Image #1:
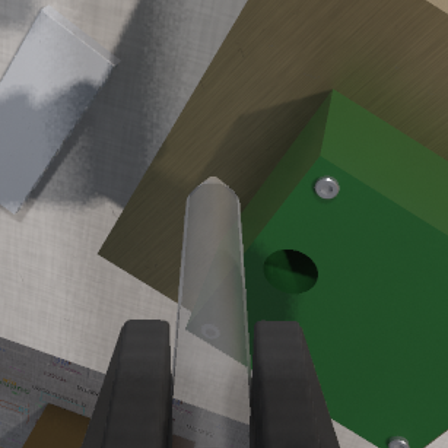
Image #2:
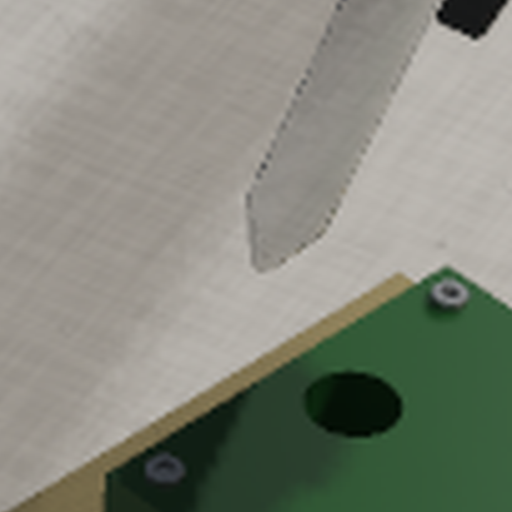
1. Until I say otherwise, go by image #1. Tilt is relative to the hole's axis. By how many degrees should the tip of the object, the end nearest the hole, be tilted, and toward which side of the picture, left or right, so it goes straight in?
13° to the right
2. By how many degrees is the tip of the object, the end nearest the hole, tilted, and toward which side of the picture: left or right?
13° to the left
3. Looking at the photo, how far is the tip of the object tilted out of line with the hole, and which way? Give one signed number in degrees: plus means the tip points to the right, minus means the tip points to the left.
-13°
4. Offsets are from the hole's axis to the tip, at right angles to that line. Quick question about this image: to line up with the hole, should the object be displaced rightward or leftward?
It should be displaced rightward.
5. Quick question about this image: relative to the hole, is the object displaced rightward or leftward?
It's displaced leftward.
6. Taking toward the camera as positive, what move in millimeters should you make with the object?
-18 mm
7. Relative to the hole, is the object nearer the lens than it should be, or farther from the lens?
Nearer
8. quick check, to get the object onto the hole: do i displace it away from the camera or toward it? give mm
away from the camera, 18 mm
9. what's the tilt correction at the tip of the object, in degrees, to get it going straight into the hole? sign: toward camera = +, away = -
+4°
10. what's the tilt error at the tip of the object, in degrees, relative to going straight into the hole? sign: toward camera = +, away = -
-4°
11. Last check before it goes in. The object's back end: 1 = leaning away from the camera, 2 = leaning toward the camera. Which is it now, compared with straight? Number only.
2
